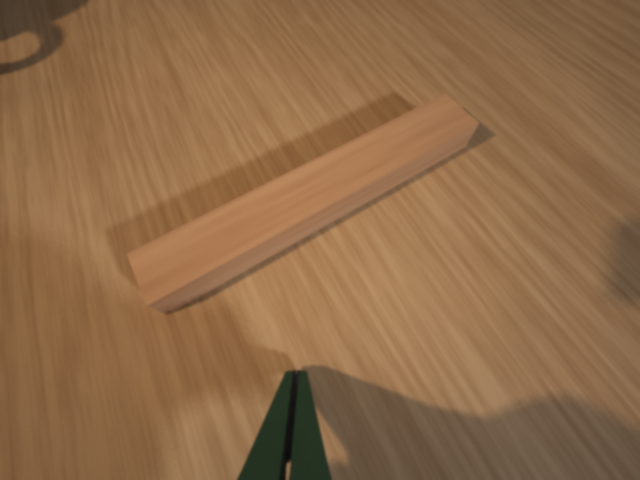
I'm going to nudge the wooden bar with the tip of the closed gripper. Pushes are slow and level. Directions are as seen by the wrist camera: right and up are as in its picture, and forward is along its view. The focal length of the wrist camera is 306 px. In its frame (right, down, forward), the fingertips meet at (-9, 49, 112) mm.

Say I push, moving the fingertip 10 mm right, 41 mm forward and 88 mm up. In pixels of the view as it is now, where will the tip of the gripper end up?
(322, 163)

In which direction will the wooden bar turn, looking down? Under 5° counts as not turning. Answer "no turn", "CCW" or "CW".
CW

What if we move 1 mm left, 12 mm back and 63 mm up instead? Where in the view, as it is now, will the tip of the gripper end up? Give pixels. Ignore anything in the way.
(289, 198)
